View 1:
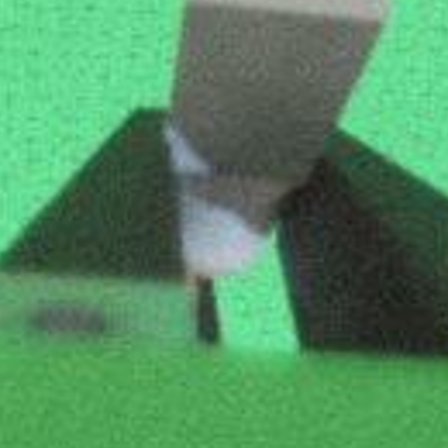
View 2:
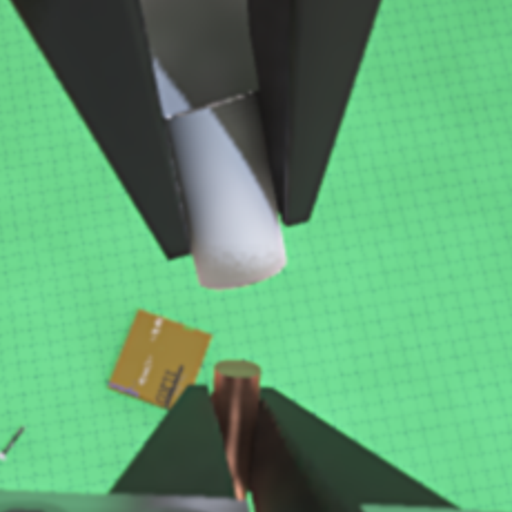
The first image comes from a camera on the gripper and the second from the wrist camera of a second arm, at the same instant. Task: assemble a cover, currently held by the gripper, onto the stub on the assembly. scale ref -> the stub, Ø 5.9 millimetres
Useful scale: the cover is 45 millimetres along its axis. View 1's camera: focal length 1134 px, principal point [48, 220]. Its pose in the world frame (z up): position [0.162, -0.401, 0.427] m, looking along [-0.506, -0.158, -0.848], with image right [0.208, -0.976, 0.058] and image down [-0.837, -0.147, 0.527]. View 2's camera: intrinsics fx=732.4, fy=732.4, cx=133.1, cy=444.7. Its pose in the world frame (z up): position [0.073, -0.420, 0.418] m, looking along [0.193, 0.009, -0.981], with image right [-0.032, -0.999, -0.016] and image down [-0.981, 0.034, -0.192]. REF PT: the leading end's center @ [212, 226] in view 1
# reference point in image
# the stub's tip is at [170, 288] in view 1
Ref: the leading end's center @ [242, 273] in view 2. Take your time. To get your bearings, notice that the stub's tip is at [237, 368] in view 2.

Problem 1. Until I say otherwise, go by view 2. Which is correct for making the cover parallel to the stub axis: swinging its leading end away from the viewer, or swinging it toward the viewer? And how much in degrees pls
3° toward
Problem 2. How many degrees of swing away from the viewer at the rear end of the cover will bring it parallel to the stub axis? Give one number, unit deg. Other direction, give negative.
3
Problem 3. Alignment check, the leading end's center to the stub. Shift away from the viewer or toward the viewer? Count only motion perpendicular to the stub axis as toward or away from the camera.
toward
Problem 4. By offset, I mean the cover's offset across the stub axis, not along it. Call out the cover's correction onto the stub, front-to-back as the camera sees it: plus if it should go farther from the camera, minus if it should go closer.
-3.4 mm
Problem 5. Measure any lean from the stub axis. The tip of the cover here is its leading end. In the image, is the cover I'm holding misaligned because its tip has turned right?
Yes
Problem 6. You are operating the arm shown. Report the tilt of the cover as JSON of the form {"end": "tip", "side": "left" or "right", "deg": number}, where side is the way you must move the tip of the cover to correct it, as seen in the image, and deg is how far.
{"end": "tip", "side": "left", "deg": 16}
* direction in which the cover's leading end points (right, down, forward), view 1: [0.04, 0.33, 0.94]
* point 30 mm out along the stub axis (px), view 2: [262, 98]
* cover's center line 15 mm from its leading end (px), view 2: [215, 144]
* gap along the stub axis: 10.8 mm
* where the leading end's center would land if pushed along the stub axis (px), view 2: [234, 357]
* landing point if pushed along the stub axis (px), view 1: [173, 257]
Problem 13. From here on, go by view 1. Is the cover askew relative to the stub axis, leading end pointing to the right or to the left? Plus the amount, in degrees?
17° right
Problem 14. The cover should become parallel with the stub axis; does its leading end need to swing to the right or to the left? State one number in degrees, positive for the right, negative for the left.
-17
